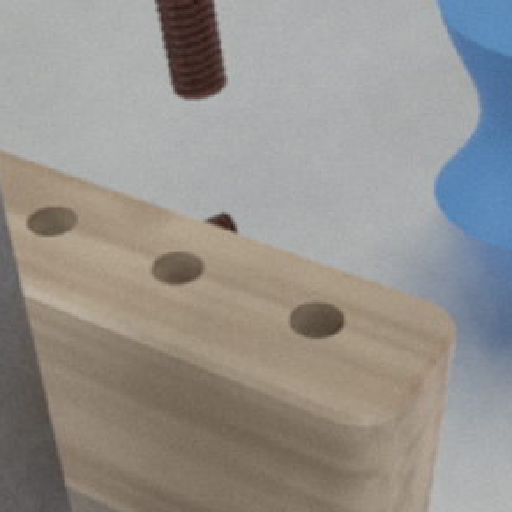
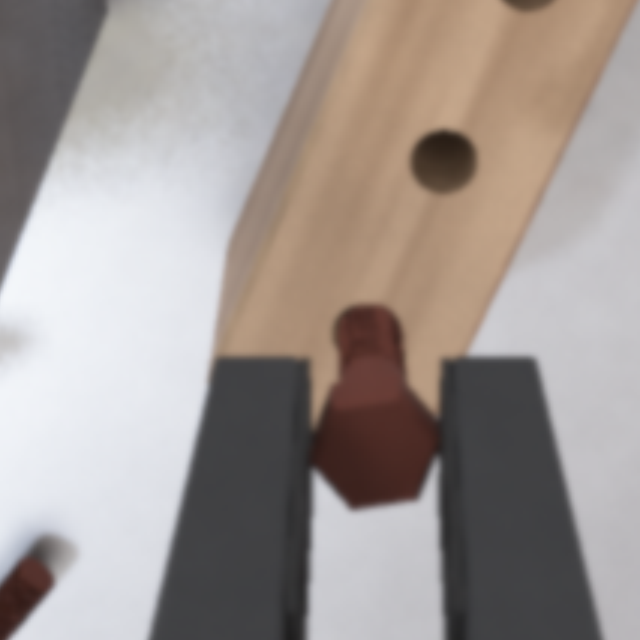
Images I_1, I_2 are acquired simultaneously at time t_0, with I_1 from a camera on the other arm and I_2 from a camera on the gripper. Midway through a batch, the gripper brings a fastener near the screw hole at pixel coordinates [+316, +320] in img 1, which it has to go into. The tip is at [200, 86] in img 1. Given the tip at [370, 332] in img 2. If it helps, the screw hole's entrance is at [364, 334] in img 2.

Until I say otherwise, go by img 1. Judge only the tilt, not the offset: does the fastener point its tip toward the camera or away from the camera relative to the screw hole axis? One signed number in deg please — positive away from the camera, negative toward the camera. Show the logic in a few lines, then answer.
If it were straight, the fastener would be seen about 61° from end-on
It's seen about 63° from end-on
Its tail end leans 63 - 61 = 2° away from the camera, so its tip points toward the camera
Final answer: -2

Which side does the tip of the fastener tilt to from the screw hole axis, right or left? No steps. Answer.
Right

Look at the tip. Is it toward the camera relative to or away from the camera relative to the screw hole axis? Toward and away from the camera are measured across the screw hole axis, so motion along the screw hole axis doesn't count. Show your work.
Img 1: tip at [200, 86], screw hole at [316, 320]
Img 2: tip at [370, 332], screw hole at [364, 334]
Let g be the gap along the axis, d the offset away from img 1's camera, and s the offset to the right in img 1
s ≈ -13.0 mm
In img 1 it looks 24.1 mm out along the axis: 0.77 g + 0.64 d + 0.04 s = 24.1
In img 2 it looks 0.5 mm across the axis (right is positive): 0.99 d + 0.15 s = 0.5
Solving: g = 29.9 mm, d = 2.5 mm
Final answer: Away

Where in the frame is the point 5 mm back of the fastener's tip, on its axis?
[191, 40]

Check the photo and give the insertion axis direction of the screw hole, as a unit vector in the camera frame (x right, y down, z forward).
[0.02, 0.65, 0.76]

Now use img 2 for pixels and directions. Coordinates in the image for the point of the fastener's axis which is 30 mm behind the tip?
[375, 442]

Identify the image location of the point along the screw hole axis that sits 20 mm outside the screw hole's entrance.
[365, 415]

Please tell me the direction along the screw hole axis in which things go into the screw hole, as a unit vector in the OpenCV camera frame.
[-0.01, -0.42, 0.91]

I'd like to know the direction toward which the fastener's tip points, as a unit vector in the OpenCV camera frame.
[-0.01, -0.31, 0.95]

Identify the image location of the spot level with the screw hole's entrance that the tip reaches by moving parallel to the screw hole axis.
[369, 217]

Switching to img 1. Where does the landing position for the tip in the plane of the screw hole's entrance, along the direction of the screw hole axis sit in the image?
[213, 308]

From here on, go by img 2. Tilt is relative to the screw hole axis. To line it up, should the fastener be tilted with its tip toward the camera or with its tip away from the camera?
Tilt it 7° with its tip toward the camera.

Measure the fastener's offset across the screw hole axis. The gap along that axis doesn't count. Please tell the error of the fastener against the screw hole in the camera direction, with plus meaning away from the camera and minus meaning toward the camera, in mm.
-13.2 mm

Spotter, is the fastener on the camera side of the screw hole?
Yes
